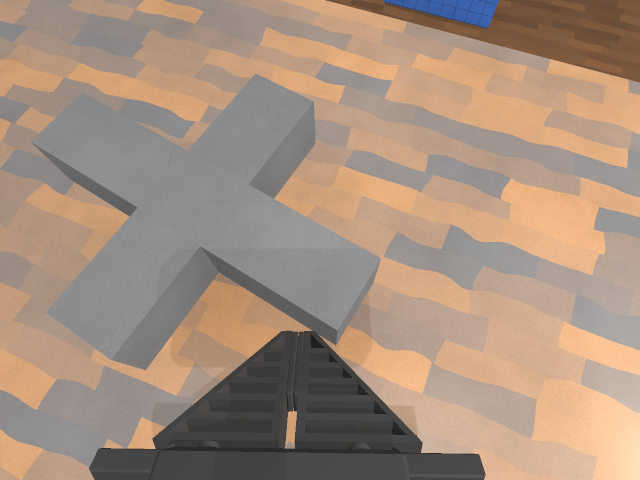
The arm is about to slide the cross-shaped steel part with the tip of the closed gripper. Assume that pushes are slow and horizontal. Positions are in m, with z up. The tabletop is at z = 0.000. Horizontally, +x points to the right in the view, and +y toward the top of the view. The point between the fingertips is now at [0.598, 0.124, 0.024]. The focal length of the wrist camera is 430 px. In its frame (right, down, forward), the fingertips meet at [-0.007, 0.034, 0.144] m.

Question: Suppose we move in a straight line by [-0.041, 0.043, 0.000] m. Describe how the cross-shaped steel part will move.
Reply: It slides along with almost no turn.

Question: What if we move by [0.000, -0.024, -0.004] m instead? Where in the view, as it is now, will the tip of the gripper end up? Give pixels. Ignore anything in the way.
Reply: [298, 416]
